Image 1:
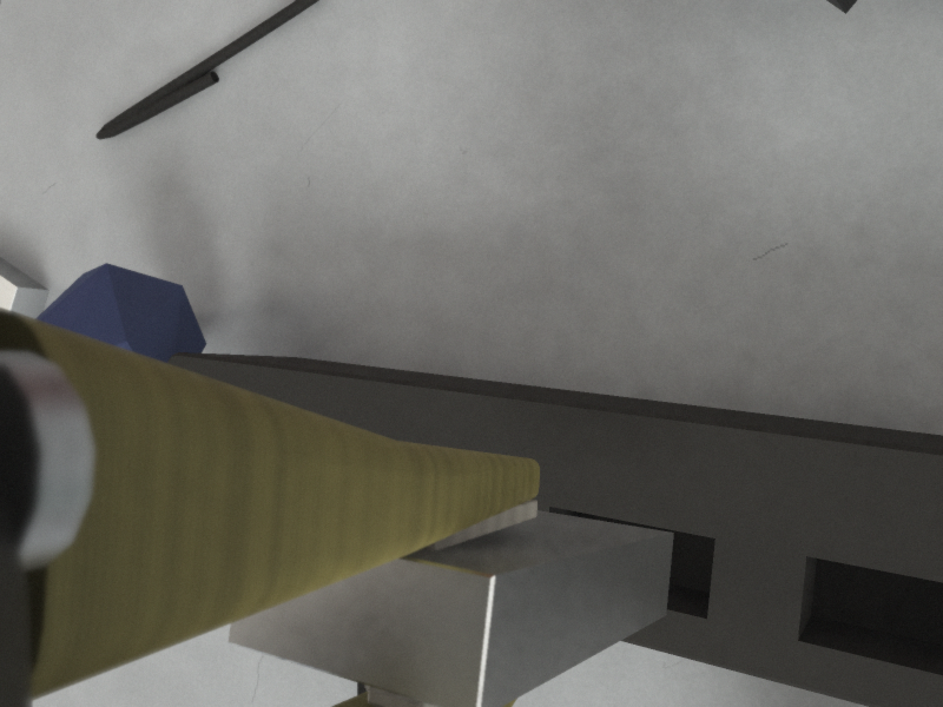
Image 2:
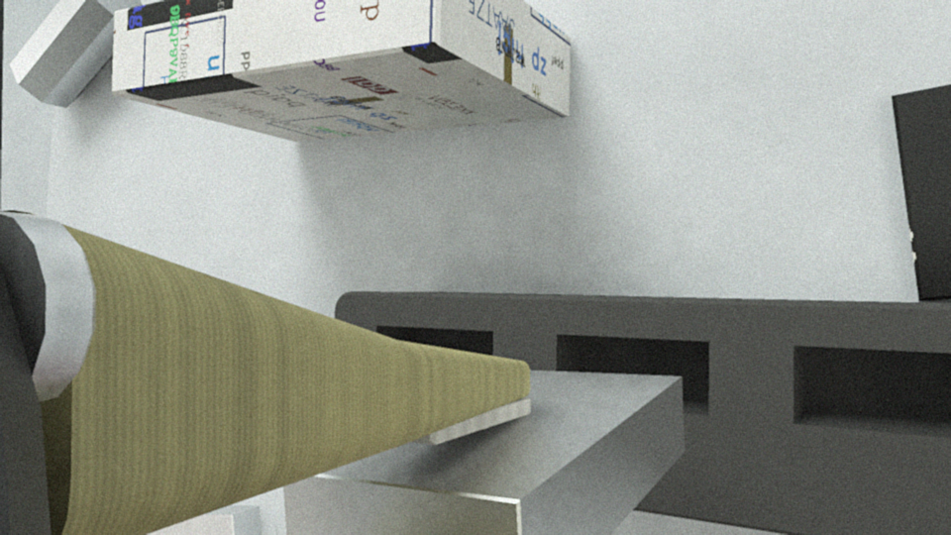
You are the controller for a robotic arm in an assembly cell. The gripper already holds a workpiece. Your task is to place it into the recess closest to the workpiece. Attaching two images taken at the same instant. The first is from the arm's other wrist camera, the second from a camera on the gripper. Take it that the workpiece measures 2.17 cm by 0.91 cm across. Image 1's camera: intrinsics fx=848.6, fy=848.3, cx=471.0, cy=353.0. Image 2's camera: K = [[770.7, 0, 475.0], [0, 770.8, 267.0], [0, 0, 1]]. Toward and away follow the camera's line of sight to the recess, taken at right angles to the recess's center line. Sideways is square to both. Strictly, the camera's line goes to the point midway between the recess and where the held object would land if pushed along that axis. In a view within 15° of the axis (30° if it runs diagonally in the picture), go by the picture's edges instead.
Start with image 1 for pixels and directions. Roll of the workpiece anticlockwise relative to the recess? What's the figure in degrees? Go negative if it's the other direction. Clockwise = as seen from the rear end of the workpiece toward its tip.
2

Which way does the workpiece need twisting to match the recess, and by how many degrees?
Clockwise, 2°

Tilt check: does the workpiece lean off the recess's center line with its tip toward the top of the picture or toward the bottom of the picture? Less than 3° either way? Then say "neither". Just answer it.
Down

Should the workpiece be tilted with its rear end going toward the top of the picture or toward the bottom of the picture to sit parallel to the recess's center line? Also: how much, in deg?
4° down

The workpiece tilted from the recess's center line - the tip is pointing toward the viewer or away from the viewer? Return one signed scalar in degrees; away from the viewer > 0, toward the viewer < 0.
3
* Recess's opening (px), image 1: (624, 560)
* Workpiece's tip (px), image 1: (579, 556)
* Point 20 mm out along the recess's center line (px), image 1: (568, 592)
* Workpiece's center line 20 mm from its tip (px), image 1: (506, 574)
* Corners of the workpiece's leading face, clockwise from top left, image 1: (501, 504), (674, 532), (666, 615), (493, 578)
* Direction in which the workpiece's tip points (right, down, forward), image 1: [0.46, 0.12, 0.88]
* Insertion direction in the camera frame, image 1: [0.48, 0.03, 0.88]
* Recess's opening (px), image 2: (628, 372)
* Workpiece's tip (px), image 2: (598, 408)
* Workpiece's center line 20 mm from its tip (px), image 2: (533, 450)
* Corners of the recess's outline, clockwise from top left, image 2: (556, 334), (709, 341), (708, 415), (555, 401)
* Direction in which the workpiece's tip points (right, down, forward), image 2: [0.48, -0.06, 0.88]
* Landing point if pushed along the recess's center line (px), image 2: (633, 394)
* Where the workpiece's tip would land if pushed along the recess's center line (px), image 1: (621, 536)
